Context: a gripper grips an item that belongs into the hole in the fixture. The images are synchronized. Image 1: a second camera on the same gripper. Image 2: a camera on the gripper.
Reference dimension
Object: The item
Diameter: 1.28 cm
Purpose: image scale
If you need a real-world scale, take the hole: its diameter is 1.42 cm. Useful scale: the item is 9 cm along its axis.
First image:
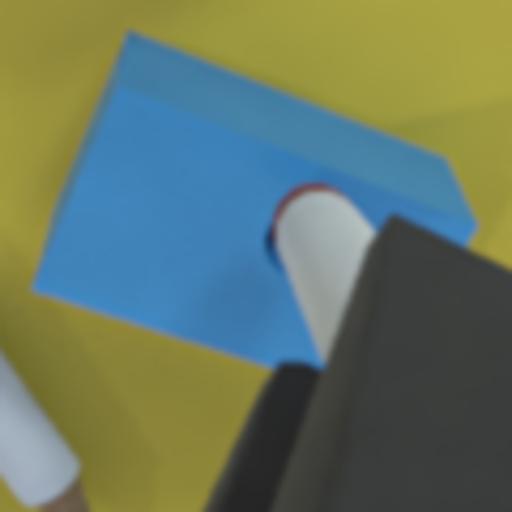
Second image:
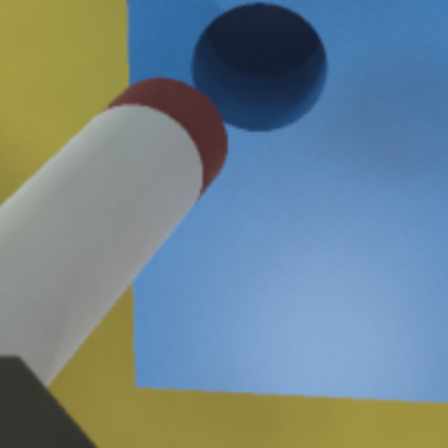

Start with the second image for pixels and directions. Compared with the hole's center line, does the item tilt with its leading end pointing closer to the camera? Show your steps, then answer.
Leading end at [169, 133]
30 mm back along its center line: [54, 258]
If it were straight, that would be at [139, 238]
The difference has a component of 41.4 px farther from the camera
At about 10.91 px/mm, that's 41.4 / 10.91 = 3.8 mm
Its rear end leans asin(3.8 / 30) = 7° that way, so its leading end points closer to the camera
Answer: Yes
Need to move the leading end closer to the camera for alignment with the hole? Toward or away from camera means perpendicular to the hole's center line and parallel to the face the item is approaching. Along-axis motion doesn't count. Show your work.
The second image: leading end at [169, 133], hole at [258, 68]
The first image: leading end at [313, 222], hole at [307, 242]
Let g be the gap along the axis, d the offset away from the second image's camera, and s the offset to the right in the second image
s ≈ -7.5 mm
In the second image it looks 7.6 mm out along the axis: 0.25 g + 0.96 d + 0.08 s = 7.6
In the first image it looks -2.9 mm out along the axis: 0.46 g - 0.62 d + 0.63 s = -2.9
Solving: g = 11.5 mm, d = 5.6 mm
Answer: Yes
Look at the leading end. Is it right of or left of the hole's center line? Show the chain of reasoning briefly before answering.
Leading end at [169, 133], hole at [258, 68]
Gap along the axis ≈ 11.5 mm
Pushed straight in, it lands at [178, 102]
Its miss has a component of 71.4 px left
Scale that way ≈ 9.48 px/mm
Offset = 71.4 / 9.48 = 7.5 mm
Answer: Left
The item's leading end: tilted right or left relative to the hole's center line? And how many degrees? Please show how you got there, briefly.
Leading end at [169, 133]
30 mm back along its center line: [54, 258]
If it were straight, that would be at [139, 238]
The difference has a component of 80.6 px left
At about 11.87 px/mm, that's 80.6 / 11.87 = 6.8 mm
Its rear end leans asin(6.8 / 30) = 13° that way, so its leading end points right
Answer: Right, 13 deg
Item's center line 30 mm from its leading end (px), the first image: [339, 267]
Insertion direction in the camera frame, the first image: [-0.15, -0.41, 0.90]
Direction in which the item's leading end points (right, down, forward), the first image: [-0.18, -0.16, 0.97]
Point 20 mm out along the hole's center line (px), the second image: [252, 121]
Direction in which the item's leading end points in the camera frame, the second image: [0.47, -0.37, 0.80]
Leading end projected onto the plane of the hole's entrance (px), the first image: [307, 191]
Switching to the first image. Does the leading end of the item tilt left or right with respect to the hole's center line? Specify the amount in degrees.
Left, 4 deg
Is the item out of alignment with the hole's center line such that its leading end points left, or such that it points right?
Left
